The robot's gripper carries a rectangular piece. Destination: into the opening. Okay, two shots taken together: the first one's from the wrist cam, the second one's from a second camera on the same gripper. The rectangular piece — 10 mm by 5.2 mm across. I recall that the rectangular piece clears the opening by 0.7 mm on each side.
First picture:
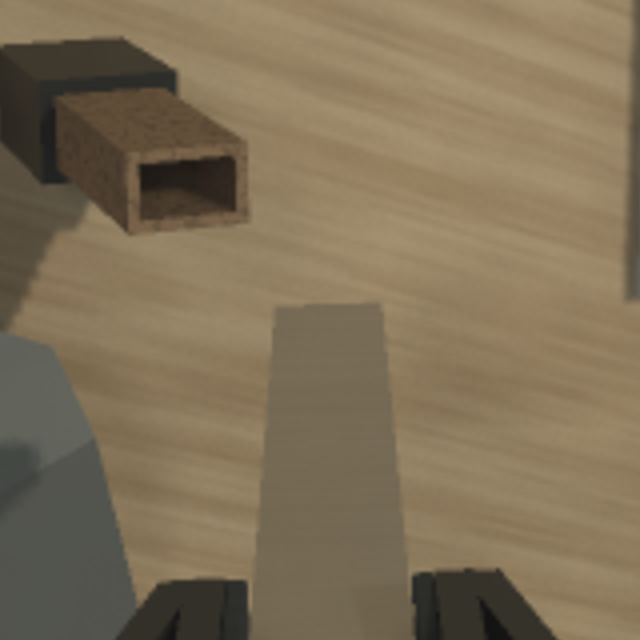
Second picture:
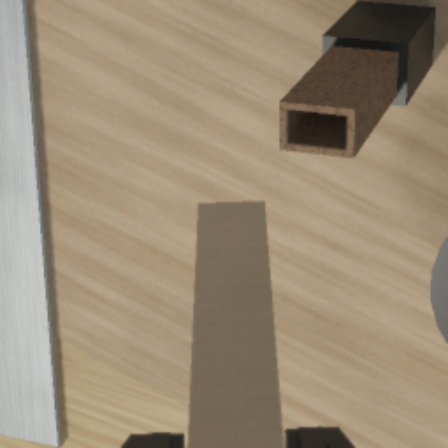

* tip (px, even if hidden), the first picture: (329, 329)
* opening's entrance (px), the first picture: (188, 188)
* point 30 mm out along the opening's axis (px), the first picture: (272, 254)
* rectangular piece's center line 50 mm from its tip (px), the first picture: (331, 550)
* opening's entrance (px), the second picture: (316, 130)
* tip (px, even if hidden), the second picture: (232, 216)
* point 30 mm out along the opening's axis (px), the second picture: (266, 192)
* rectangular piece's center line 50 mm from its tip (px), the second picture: (235, 403)
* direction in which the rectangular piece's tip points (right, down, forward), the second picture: [-0.03, -0.41, 0.91]
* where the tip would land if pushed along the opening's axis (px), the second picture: (316, 114)
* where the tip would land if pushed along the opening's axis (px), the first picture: (189, 214)

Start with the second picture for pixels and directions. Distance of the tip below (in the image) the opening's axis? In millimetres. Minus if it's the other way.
-3.0

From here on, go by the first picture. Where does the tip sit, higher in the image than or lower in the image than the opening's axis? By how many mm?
lower, 3.0 mm

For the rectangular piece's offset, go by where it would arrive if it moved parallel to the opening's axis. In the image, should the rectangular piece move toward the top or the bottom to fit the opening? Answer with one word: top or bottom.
top
